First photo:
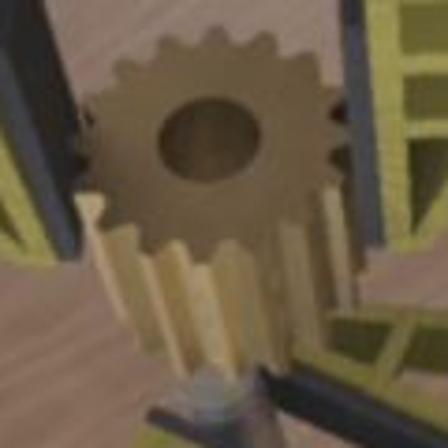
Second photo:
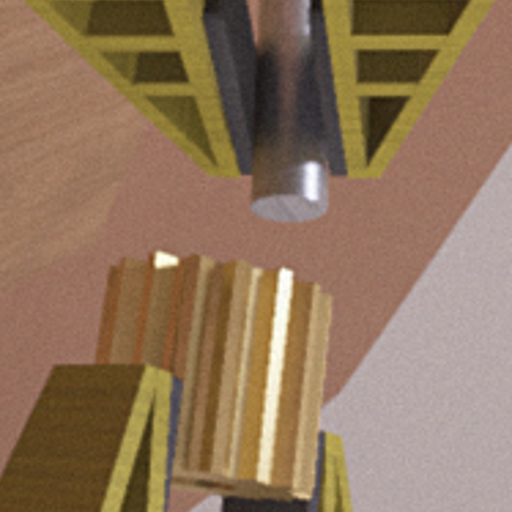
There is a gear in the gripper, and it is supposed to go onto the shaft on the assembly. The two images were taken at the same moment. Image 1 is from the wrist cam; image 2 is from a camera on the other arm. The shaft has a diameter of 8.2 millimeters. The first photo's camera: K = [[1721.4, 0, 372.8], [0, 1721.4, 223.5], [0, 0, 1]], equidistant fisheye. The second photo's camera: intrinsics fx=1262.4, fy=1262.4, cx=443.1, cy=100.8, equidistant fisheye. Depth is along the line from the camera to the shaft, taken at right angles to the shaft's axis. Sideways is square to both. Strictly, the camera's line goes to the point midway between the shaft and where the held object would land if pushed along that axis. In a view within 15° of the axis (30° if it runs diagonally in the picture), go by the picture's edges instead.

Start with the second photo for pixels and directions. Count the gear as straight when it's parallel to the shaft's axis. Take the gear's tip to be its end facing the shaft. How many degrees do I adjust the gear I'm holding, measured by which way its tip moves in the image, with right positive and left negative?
-6°
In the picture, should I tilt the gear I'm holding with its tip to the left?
Yes
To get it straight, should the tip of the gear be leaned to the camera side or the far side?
Lean it 2° to the far side.
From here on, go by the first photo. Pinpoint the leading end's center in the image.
(237, 268)
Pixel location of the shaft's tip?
(214, 368)
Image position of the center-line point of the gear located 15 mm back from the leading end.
(217, 178)
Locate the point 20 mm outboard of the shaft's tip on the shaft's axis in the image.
(176, 281)
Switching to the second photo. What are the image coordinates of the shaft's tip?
(288, 208)
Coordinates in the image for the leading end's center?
(220, 287)
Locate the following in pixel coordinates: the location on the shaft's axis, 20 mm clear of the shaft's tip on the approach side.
(286, 390)
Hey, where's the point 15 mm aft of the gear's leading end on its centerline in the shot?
(202, 427)
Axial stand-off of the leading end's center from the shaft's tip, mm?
9.0 mm
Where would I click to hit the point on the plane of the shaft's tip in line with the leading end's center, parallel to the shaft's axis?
(222, 208)
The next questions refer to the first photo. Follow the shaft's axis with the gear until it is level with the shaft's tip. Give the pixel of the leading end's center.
(251, 307)
